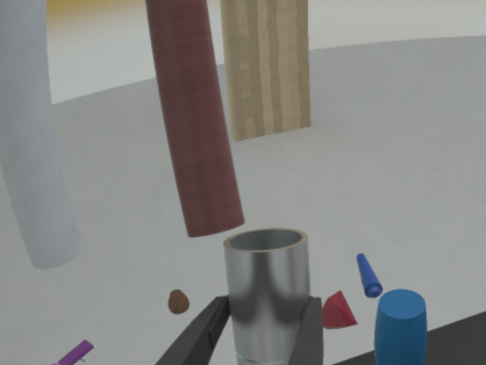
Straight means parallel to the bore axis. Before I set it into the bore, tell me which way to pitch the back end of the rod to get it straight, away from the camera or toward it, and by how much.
Toward the camera by 5°
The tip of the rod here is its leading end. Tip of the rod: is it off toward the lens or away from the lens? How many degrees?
Toward the lens, 5°
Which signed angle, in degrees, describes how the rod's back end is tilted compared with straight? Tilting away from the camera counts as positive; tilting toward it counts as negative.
+5°
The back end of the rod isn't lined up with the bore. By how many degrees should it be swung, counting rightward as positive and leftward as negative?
+7°
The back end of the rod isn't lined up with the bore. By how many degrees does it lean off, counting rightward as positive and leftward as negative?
-7°
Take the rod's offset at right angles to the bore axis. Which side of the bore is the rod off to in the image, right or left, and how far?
Left, 14.7 mm
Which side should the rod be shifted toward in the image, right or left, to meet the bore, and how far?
Right, 14.7 mm
